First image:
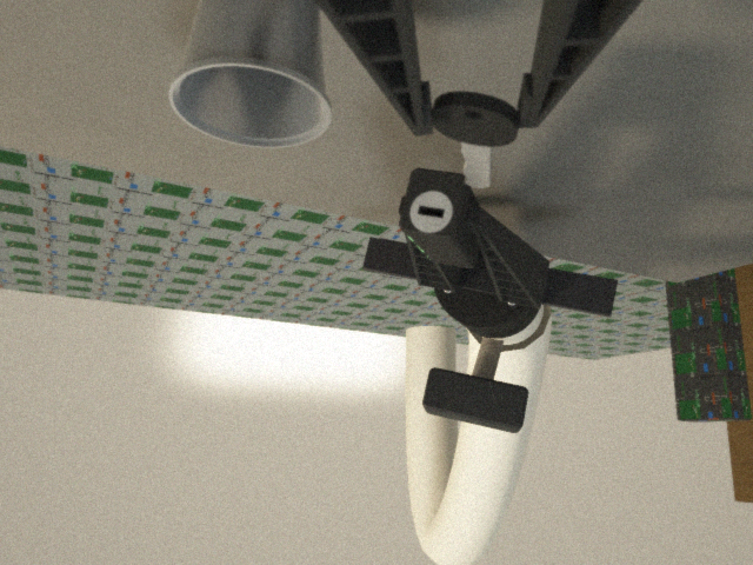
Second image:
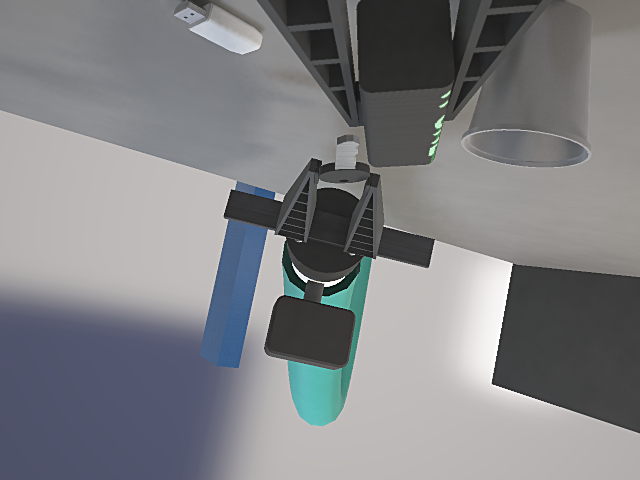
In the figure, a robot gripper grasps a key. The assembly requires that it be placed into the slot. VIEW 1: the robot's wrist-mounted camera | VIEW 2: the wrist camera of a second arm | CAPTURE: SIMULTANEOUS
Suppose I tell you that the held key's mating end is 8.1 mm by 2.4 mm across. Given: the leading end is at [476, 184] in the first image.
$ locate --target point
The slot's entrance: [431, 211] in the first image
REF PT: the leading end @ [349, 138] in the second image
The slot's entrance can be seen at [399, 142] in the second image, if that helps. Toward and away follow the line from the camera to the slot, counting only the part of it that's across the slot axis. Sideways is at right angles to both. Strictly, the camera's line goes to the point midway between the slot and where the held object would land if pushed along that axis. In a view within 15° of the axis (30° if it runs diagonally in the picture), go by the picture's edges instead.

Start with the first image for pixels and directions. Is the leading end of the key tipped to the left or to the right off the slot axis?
Left
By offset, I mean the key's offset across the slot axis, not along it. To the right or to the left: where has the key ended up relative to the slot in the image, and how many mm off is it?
To the right, 17 mm
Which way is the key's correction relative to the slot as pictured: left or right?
Left
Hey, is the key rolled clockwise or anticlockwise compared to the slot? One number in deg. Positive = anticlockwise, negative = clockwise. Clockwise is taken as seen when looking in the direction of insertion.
0
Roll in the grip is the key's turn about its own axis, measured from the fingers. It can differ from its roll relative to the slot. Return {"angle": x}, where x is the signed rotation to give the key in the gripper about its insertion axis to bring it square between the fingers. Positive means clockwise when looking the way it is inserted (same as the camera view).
{"angle": -15}
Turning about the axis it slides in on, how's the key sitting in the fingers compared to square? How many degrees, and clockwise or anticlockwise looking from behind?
15 degrees clockwise
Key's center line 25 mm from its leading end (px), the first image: [475, 150]
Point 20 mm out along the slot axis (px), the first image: [417, 192]
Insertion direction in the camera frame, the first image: [0.28, 0.17, 0.94]
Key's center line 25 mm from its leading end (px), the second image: [346, 160]
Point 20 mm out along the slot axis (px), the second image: [398, 163]
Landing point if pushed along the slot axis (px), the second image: [346, 122]
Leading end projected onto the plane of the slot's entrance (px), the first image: [482, 197]
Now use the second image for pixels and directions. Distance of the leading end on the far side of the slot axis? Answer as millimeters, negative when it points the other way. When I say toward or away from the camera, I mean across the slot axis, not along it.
8
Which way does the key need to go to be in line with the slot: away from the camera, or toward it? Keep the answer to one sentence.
It needs to go toward the camera.
